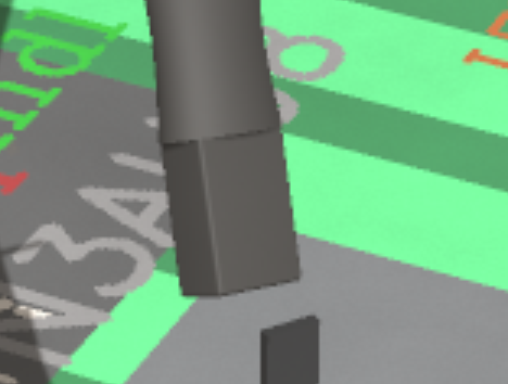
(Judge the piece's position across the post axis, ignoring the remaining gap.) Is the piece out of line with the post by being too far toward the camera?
No
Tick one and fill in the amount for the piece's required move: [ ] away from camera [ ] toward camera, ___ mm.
Toward camera, 1.9 mm
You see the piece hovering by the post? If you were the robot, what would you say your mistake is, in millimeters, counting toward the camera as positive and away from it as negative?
-1.9 mm
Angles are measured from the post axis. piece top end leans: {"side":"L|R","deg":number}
{"side":"L","deg":8}
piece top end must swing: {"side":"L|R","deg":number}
{"side":"R","deg":8}
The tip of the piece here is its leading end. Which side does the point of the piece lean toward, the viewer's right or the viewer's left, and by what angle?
The viewer's right, 8°
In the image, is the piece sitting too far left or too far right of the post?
Left
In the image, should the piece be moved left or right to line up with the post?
Right
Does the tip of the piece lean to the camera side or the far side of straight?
It leans to the camera side, by 30°.
